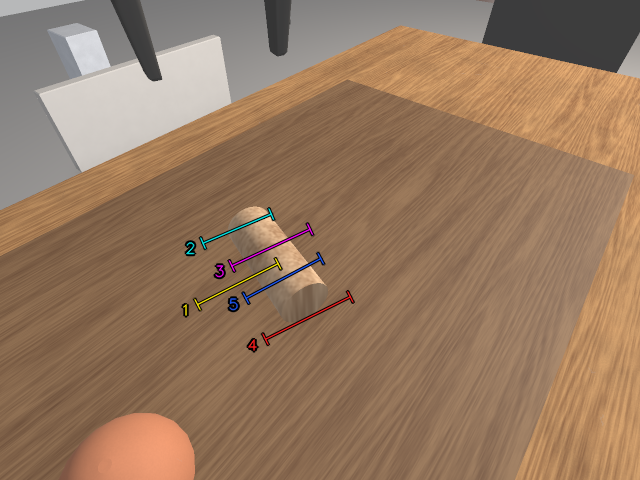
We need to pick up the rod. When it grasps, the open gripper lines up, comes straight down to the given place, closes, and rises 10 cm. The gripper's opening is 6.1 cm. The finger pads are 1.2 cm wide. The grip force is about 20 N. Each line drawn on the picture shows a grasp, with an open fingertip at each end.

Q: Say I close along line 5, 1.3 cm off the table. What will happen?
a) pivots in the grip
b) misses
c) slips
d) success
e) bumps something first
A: d
